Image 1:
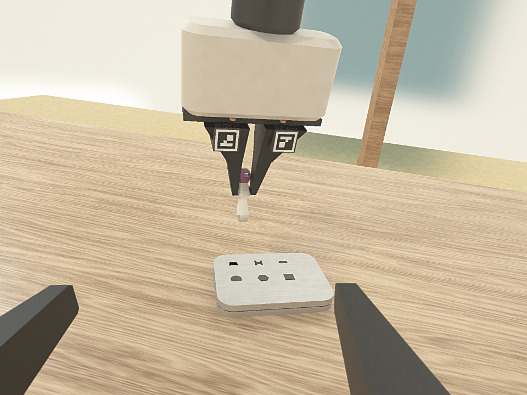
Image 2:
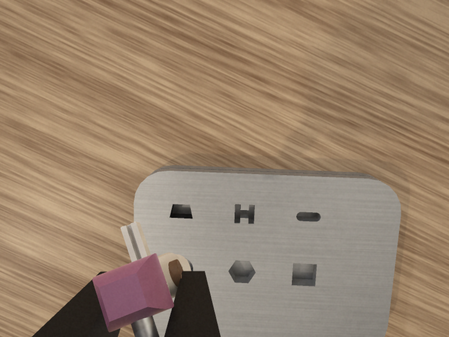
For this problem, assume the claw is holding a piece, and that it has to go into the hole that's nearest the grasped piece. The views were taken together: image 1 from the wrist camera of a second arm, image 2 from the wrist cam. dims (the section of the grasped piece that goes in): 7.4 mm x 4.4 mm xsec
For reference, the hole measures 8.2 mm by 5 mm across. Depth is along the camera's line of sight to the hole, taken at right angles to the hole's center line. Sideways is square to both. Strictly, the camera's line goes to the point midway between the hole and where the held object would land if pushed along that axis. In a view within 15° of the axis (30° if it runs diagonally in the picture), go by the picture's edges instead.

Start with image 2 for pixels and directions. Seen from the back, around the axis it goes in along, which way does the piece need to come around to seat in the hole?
Clockwise
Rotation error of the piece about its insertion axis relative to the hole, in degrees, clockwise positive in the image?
-24
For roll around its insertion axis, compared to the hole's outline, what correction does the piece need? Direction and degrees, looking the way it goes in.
Clockwise 24°
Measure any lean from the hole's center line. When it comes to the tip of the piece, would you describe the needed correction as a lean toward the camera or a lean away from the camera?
Toward
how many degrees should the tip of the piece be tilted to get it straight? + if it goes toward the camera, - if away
+19°
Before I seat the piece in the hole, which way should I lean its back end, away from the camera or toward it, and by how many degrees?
Away from the camera, by 19 degrees.
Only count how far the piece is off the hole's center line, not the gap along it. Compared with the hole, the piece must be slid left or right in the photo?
Left
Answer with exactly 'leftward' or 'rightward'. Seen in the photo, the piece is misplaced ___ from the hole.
rightward
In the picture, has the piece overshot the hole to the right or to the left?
It has overshot to the right.
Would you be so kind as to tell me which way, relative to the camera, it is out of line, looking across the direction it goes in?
Away from the camera
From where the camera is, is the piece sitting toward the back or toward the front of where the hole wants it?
back
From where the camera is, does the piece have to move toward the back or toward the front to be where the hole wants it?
front
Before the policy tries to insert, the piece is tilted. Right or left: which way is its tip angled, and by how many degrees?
Right, 8 degrees
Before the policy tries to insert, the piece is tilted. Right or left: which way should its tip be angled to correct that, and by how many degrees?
Left, 8 degrees
